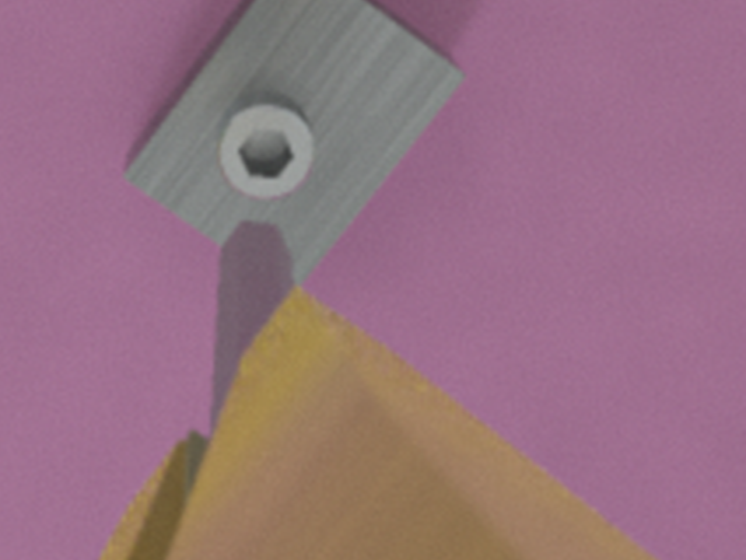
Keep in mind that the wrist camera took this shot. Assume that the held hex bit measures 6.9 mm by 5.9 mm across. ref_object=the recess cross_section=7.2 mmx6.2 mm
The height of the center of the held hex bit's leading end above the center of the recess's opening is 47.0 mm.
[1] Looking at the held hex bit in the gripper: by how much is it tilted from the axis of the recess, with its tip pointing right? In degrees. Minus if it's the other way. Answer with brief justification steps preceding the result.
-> Tip at (255, 250)
20 mm back along its center line: (256, 319)
If it were straight, that would be at (262, 324)
The difference has a component of 5.8 px left
At about 11.84 px/mm, that's 5.8 / 11.84 = 0.5 mm
Its back end leans asin(0.5 / 20) = 1° that way, so its tip points right
So: 1
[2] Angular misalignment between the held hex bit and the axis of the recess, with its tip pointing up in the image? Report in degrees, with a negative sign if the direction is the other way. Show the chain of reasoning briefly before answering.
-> Tip at (255, 250)
20 mm back along its center line: (256, 319)
If it were straight, that would be at (262, 324)
The difference has a component of 5.0 px up in the image
At about 11.15 px/mm, that's 5.0 / 11.15 = 0.4 mm
Its back end leans asin(0.4 / 20) = 1° that way, so its tip points down in the image
So: -1
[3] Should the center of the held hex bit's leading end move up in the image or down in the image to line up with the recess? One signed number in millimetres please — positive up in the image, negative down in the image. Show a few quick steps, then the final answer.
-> Tip at (255, 250), recess at (265, 153)
Gap along the axis ≈ 47.0 mm
Pushed straight in, it lands at (244, 131)
Its miss has a component of 22.4 px up in the image
Scale that way ≈ 7.8 px/mm
Offset = 22.4 / 7.8 = 2.9 mm
So: -2.9
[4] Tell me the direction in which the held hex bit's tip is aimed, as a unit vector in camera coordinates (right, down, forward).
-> [0.03, -0.21, 0.98]
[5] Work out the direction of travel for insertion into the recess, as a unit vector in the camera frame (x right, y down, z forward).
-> [0.01, -0.24, 0.97]
